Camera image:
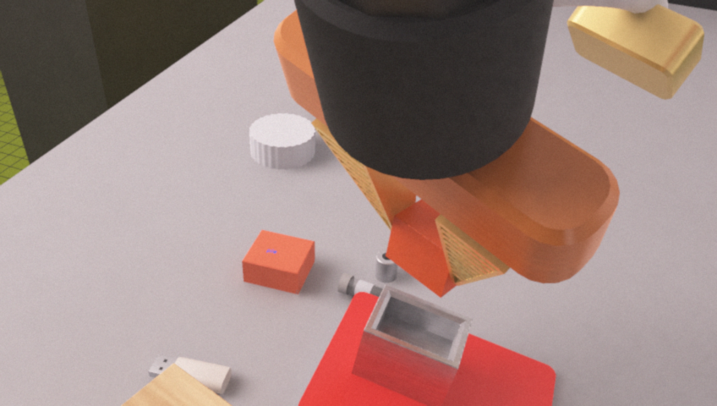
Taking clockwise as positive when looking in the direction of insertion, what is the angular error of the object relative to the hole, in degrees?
24°
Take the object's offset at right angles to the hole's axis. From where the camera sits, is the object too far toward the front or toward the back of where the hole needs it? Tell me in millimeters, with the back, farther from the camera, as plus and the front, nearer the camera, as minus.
+21 mm
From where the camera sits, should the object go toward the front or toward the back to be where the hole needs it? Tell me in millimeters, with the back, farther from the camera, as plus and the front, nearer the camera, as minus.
-21 mm
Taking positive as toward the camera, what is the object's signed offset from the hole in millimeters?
-21 mm
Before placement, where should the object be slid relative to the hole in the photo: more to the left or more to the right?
It should be slid more to the right.
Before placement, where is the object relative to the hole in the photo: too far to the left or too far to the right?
It's too far to the left.
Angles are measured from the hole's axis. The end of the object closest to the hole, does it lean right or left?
It leans right.
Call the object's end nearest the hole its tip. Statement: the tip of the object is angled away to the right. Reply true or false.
true
